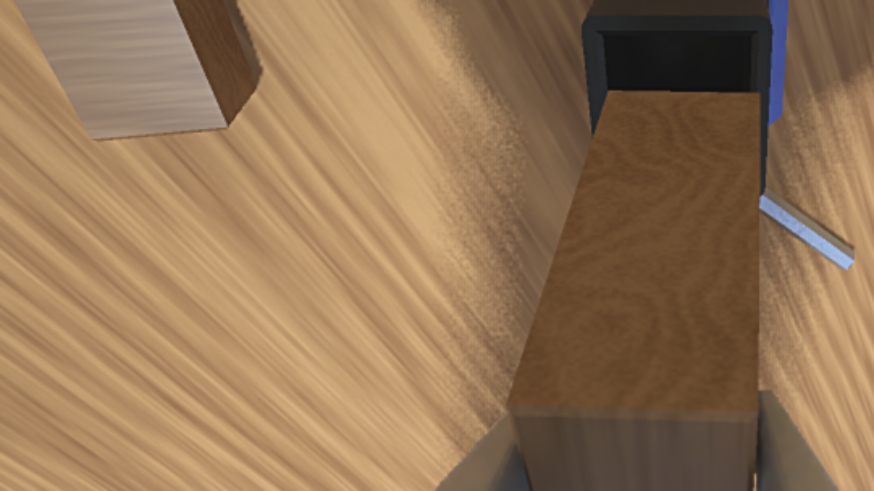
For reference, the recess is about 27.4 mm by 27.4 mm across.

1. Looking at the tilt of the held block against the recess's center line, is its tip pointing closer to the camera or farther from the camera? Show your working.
If it were straight, the held block would be seen about 22° from end-on
It's seen about 28° from end-on
Its back end leans 28 - 22 = 6° farther from the camera, so its tip points closer to the camera
Final answer: Closer

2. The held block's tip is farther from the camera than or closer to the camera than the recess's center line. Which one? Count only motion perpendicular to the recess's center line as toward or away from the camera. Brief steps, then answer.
Tip at (686, 161), recess at (679, 114)
Gap along the axis ≈ 13.1 mm
Pushed straight in, it lands at (688, 135)
Its miss has a component of 19.8 px farther from the camera
Scale that way ≈ 5.16 px/mm
Offset = 19.8 / 5.16 = 3.8 mm
Final answer: Farther

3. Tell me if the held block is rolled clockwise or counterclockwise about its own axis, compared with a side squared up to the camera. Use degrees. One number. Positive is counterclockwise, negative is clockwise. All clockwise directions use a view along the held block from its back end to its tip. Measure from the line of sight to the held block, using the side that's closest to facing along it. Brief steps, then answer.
Across its tip, its midline runs from (620, 160) to (753, 162)
Square to the camera, that would run from (620, 150) to (751, 172)
So it's rolled about 9° counterclockwise
Final answer: 9

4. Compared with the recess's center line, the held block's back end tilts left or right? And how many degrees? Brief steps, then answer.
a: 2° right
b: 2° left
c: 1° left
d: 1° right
Tip at (686, 161)
50 mm back along its center line: (662, 333)
If it were straight, that would be at (677, 306)
The difference has a component of 12.5 px left
At about 7.24 px/mm, that's 12.5 / 7.24 = 1.7 mm
Its back end leans asin(1.7 / 50) = 2° that way, so its tip points right
Final answer: b
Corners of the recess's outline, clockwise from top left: (602, 37), (752, 37), (747, 182), (614, 182)
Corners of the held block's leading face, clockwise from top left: (613, 93), (755, 95), (750, 221), (625, 219)
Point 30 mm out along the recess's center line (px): (673, 177)
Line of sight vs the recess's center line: 19°
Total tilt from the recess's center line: 6°
